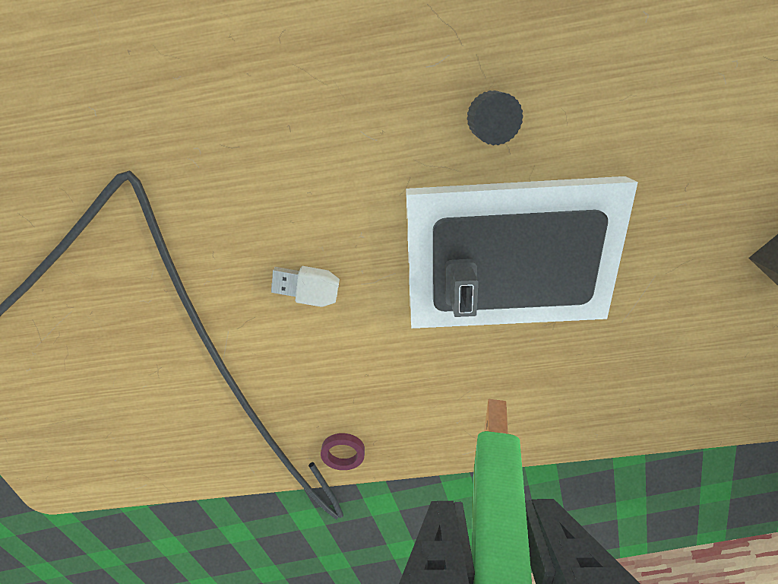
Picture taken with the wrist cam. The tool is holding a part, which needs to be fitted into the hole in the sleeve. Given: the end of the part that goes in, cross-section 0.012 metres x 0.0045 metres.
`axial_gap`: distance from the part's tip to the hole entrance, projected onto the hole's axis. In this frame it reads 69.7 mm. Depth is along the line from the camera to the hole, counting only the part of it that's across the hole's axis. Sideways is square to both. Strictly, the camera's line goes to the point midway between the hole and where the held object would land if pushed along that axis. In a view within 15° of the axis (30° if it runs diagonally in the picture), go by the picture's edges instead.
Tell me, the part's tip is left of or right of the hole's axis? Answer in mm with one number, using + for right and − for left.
-3
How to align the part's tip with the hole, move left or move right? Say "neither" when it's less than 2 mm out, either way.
right
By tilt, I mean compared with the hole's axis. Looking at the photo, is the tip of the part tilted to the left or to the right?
To the right.
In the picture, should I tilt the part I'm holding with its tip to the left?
Yes
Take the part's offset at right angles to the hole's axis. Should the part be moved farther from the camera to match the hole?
Yes
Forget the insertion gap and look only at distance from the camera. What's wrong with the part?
Too close to the camera.
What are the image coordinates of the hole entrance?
[466, 299]
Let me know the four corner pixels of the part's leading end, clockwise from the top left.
[488, 398], [506, 400], [501, 432], [484, 429]
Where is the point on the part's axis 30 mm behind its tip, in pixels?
[497, 527]
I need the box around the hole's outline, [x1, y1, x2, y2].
[459, 285, 472, 312]
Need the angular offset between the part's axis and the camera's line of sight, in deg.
47 degrees
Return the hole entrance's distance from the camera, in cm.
17.7 cm
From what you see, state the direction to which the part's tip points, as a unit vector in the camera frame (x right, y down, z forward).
[0.19, -0.52, 0.83]
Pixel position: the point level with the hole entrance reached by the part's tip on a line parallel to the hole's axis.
[456, 290]
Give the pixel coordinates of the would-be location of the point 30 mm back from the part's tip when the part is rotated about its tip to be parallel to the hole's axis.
[528, 525]
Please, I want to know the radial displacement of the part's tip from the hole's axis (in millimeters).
6 mm
